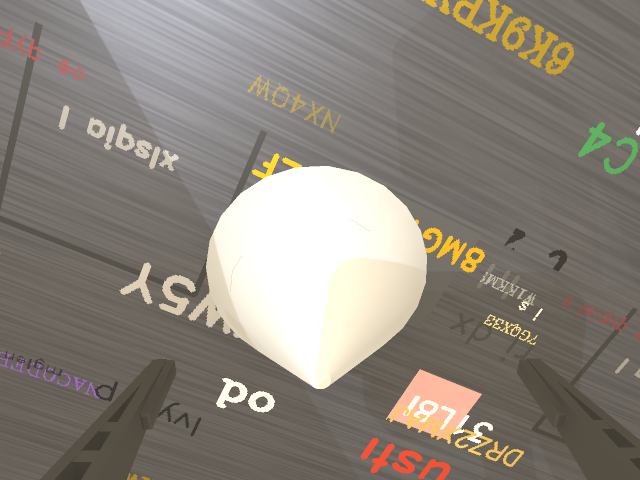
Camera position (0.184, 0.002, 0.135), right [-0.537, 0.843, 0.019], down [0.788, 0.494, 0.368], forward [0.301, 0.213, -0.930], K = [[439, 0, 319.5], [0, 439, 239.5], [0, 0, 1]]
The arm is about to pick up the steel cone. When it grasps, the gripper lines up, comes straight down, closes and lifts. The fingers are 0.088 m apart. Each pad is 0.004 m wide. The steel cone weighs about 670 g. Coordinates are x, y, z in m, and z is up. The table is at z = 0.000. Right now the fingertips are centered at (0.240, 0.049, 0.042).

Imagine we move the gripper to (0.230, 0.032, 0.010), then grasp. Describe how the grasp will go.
It slips out of the fingers as they lift.
